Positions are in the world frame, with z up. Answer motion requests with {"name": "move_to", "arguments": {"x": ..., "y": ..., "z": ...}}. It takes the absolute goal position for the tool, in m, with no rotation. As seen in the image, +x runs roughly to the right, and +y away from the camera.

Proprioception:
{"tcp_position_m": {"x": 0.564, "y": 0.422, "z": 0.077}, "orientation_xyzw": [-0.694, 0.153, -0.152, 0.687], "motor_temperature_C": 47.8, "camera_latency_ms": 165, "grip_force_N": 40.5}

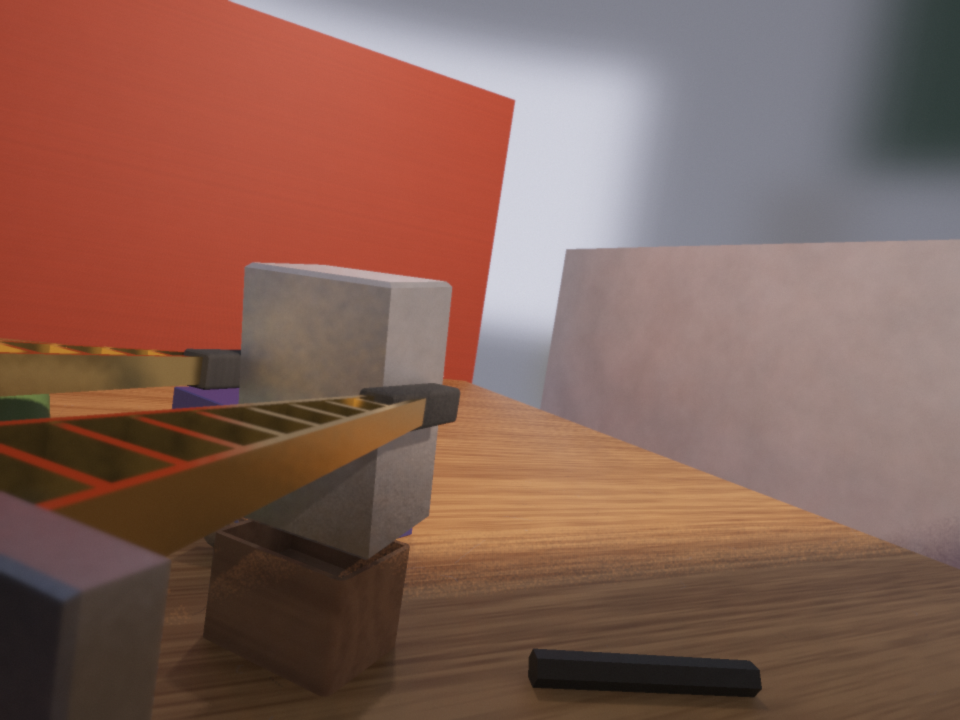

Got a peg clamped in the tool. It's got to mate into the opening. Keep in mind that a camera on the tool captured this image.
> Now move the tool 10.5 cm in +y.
{"name": "move_to", "arguments": {"x": 0.564, "y": 0.527, "z": 0.077}}

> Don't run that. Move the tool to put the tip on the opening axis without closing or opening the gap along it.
{"name": "move_to", "arguments": {"x": 0.558, "y": 0.433, "z": 0.077}}
